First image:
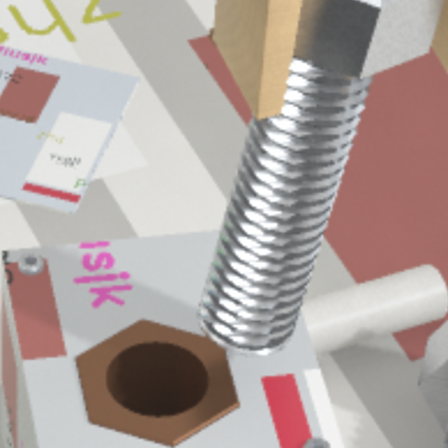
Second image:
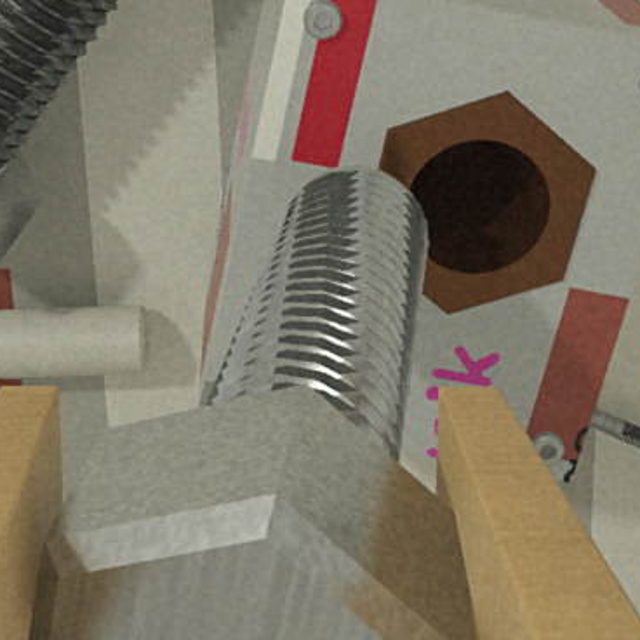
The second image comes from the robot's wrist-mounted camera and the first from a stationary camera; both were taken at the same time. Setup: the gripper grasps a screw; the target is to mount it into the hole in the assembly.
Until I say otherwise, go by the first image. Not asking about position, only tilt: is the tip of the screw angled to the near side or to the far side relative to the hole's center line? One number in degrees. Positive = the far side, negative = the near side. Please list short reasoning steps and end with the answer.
If it were straight, the screw would be seen about 45° from end-on
It's seen about 50° from end-on
Its rear end leans 50 - 45 = 5° to the far side, so its tip points to the near side
So: -5
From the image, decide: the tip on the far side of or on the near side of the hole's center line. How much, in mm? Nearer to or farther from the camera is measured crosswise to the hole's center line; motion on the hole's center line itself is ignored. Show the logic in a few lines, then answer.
The first image: tip at (244, 325), hole at (157, 378)
The second image: tip at (356, 230), hole at (477, 207)
Let g be the gap along the axis, d the offset away from the first image's camera, and s the offset to the right in the first image
s ≈ 16.5 mm
In the first image it looks 11.5 mm out along the axis: 0.69 g + 0.72 d - 0.02 s = 11.5
In the second image it looks -16.2 mm across the axis (right is positive): -0.77 d - 0.64 s = -16.2
Solving: g = 9.5 mm, d = 7.3 mm
So: 7.3 mm to the far side
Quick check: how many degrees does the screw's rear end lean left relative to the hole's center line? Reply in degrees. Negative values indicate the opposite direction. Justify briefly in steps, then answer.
Tip at (244, 325)
50 mm back along its center line: (303, 125)
If it were straight, that would be at (260, 133)
The difference has a component of 42.4 px right
At about 5.37 px/mm, that's 42.4 / 5.37 = 7.9 mm
Its rear end leans asin(7.9 / 50) = 9° that way, so its tip points left
So: -9
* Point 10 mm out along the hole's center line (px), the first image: (159, 343)
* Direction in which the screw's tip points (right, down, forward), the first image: [-0.21, 0.78, 0.59]
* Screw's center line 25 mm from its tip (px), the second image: (334, 310)
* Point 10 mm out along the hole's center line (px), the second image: (489, 234)
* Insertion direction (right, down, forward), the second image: [0.02, -0.31, 0.95]
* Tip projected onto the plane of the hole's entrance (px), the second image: (351, 205)
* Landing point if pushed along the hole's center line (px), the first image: (241, 358)
